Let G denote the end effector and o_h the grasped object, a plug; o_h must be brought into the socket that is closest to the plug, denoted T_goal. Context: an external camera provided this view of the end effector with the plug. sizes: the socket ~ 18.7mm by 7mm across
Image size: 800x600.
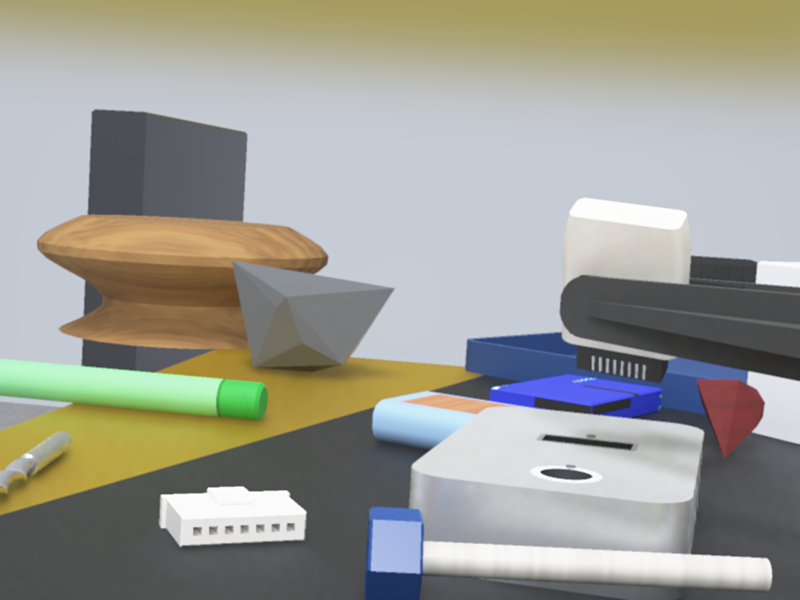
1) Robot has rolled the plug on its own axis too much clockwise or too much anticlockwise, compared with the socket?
clockwise
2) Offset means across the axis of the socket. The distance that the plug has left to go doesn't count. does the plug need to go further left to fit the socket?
yes
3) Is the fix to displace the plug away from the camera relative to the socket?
No
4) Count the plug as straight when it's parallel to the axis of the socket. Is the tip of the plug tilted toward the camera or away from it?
away
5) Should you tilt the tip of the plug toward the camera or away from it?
toward
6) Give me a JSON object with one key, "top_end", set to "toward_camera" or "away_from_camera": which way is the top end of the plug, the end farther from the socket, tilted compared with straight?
{"top_end": "toward_camera"}
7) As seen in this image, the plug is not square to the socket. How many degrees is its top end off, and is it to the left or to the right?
2.2 degrees, to the left
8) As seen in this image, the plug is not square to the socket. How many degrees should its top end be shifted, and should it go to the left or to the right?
2.2 degrees, to the right
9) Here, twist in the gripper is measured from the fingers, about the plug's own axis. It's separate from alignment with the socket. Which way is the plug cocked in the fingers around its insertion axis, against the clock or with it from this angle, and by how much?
Against the clock, 27.7°
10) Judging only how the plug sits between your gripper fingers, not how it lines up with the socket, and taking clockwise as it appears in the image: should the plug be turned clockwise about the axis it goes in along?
Yes
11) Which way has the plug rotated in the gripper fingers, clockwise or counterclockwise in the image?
Counterclockwise
